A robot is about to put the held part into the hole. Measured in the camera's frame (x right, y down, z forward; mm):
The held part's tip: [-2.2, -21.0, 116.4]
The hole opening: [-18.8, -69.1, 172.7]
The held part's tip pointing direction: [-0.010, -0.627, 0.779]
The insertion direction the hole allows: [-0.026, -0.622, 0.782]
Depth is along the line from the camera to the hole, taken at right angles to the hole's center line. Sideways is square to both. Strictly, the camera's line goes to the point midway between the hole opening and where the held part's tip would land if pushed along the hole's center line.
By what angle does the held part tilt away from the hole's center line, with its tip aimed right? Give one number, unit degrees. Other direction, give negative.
1
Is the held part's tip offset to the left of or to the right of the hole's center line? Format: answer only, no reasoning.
right
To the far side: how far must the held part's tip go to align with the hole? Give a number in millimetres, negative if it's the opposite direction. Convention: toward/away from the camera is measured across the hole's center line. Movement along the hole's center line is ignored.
-0.7
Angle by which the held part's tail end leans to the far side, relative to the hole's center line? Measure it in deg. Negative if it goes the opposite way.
0
